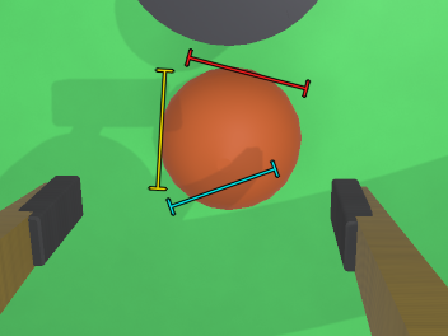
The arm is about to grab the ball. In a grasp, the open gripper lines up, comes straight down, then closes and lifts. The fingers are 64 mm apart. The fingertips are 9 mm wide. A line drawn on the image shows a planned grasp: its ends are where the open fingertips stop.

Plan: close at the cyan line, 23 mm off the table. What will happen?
A finger hits the ball on the way in.
